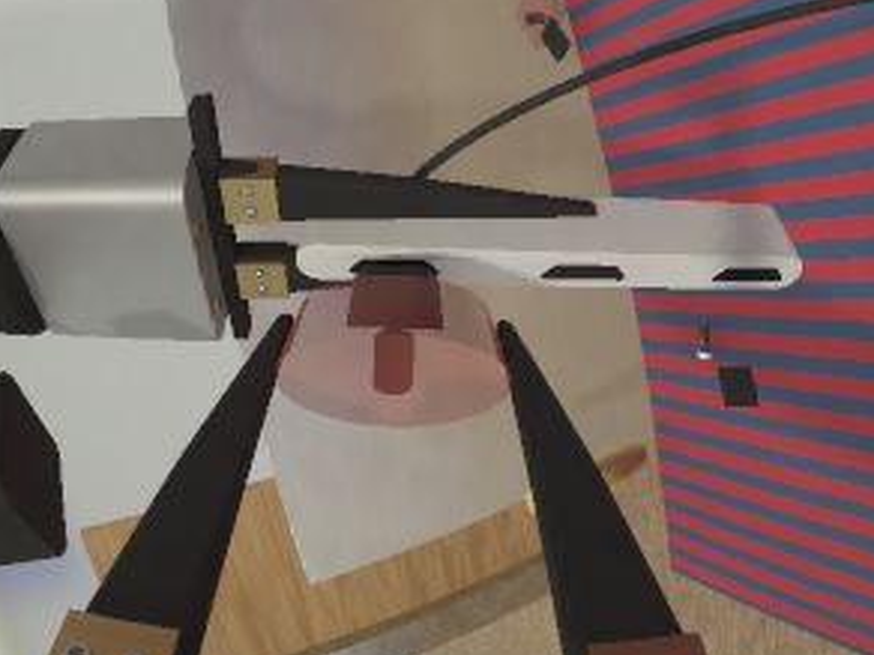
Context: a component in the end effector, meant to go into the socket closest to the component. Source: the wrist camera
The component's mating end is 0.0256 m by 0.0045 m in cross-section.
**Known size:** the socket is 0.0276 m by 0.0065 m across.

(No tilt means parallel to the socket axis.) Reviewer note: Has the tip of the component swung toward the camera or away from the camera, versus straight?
The tip has swung 20° away from the camera.
